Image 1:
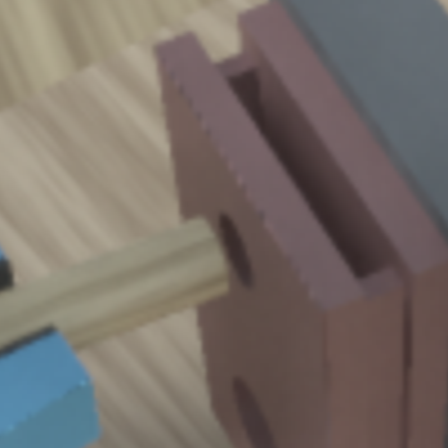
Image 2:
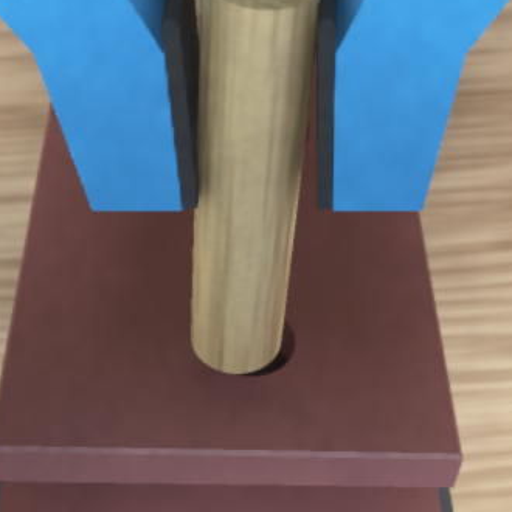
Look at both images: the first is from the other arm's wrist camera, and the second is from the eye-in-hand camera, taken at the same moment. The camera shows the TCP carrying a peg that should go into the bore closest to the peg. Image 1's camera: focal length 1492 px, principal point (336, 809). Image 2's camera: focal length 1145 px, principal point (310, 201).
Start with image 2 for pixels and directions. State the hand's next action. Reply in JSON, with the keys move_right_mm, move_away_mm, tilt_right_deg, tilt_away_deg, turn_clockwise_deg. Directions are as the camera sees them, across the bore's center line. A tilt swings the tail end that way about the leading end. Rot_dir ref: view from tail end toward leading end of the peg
{"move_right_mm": 1.3, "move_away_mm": 2.8, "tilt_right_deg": 1, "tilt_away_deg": 2, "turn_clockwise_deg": 0}

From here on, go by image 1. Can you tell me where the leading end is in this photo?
(212, 255)

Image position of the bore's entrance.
(236, 251)

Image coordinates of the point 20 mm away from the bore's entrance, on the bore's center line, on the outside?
(82, 313)

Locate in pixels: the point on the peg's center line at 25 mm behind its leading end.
(13, 332)

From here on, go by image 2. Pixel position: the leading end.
(236, 336)

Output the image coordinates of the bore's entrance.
(249, 339)

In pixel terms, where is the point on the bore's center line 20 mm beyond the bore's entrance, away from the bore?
(265, 195)

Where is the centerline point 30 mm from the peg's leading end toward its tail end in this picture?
(253, 101)

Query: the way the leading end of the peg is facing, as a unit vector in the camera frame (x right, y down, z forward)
[-0.09, 0.71, 0.70]

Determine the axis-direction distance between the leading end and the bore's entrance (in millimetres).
3.6 mm

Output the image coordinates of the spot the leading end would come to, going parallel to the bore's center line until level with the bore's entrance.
(234, 360)

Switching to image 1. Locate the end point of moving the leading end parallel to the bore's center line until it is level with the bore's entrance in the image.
(240, 244)

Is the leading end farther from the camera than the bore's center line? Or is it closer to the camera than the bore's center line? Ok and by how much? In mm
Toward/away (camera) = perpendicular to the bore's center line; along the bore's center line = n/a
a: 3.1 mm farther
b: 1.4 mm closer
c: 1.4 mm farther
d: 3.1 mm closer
d
